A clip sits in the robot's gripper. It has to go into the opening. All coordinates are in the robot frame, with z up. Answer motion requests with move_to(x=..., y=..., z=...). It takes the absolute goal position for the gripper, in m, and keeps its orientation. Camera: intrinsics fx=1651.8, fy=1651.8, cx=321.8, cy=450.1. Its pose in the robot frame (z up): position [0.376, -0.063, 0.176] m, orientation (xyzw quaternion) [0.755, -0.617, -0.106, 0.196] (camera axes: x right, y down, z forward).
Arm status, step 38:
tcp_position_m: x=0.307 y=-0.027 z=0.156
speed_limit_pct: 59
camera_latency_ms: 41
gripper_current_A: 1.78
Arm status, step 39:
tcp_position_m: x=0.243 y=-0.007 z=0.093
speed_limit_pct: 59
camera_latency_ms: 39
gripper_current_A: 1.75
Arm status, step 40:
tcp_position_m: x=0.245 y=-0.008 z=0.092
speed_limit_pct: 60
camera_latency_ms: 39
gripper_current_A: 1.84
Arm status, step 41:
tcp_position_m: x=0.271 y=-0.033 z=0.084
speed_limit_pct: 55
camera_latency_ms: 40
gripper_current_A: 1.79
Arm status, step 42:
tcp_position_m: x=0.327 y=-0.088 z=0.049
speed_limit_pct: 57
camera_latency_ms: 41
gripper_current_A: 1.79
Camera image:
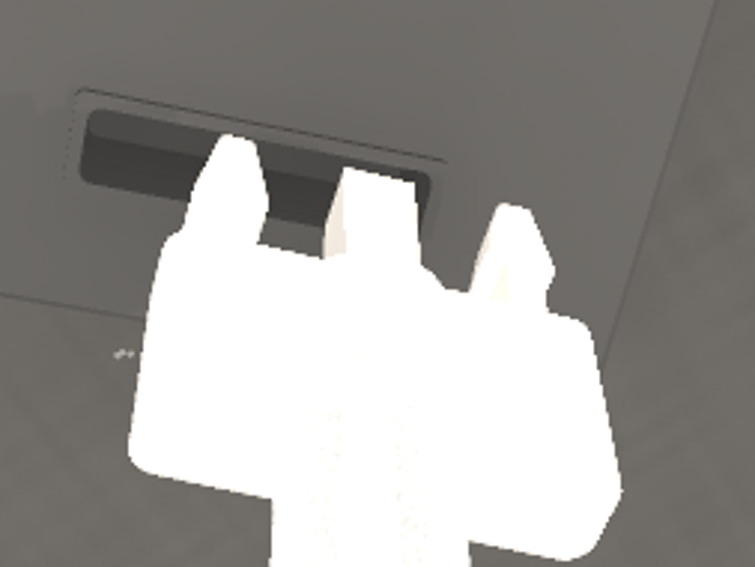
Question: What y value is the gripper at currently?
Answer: -0.088
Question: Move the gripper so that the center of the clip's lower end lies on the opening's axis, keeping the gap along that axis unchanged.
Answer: move_to(x=0.325, y=-0.078, z=0.049)
